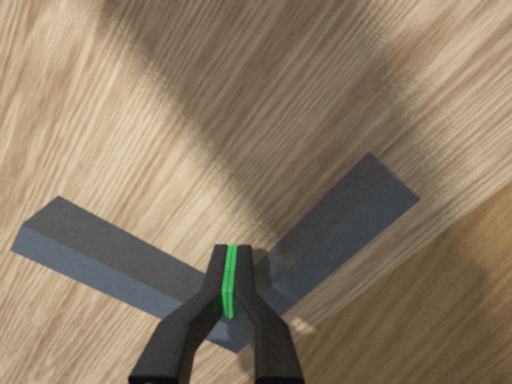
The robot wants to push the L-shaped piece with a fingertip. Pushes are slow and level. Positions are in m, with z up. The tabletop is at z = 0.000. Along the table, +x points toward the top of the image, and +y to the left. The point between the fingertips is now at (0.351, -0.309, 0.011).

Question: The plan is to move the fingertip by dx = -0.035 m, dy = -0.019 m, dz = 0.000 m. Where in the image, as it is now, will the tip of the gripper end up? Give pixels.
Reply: (270, 306)

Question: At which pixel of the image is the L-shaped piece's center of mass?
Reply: (223, 267)

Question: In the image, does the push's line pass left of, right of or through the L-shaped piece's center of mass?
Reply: Right of it

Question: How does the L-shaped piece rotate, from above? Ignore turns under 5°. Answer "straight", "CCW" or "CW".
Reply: CW

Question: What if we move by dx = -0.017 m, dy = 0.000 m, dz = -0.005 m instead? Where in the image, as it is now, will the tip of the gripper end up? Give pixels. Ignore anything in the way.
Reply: (235, 275)
